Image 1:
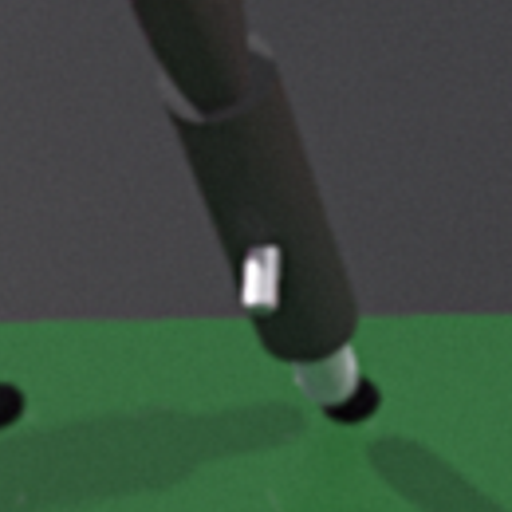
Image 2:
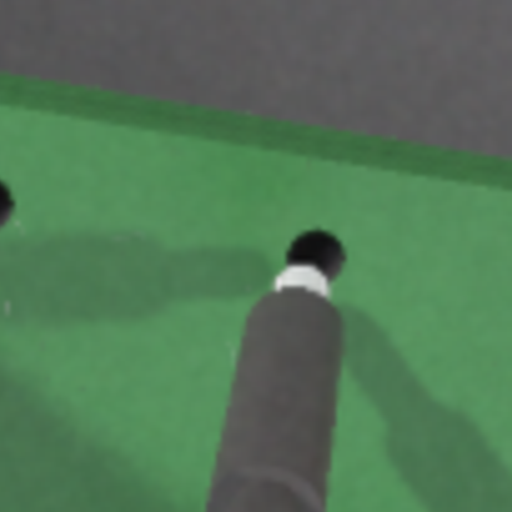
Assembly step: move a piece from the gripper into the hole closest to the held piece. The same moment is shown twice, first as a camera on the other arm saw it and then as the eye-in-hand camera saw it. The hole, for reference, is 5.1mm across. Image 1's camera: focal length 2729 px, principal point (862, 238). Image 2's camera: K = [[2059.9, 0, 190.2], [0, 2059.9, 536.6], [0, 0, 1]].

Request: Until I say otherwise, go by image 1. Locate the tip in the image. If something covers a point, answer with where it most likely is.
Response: (331, 384)
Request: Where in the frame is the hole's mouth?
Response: (350, 399)
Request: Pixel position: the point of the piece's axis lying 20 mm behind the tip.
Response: (281, 248)
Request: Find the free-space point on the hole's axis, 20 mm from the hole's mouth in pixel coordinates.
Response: (327, 250)
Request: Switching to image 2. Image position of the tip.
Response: (301, 287)
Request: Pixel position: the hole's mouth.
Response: (315, 257)
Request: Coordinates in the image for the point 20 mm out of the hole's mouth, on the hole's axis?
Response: (328, 336)
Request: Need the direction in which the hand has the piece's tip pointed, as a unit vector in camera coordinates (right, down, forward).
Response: [0.11, -0.48, 0.87]
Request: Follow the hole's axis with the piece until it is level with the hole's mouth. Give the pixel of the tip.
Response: (299, 271)
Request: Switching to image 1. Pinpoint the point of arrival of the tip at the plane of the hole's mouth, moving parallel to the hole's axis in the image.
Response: (335, 414)
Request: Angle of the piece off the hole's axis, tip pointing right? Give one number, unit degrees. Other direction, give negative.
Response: 6
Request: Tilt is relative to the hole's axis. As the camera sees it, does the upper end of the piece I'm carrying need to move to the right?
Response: Yes
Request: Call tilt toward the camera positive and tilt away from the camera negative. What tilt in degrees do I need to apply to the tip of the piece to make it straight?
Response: +4°
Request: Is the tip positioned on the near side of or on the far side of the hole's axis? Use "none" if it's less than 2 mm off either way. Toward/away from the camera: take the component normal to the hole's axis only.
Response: none
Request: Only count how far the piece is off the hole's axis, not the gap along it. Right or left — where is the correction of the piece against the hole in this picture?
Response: Right
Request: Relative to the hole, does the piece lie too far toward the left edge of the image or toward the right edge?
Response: It lies too far toward the left edge.
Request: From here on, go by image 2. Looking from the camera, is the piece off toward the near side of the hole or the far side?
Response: Far side
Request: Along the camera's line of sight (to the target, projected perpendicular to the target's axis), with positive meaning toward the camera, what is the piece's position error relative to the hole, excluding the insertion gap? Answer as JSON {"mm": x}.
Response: {"mm": -1.0}
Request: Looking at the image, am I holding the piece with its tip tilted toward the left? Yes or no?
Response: No
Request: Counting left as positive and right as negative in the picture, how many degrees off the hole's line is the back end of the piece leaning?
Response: 6°
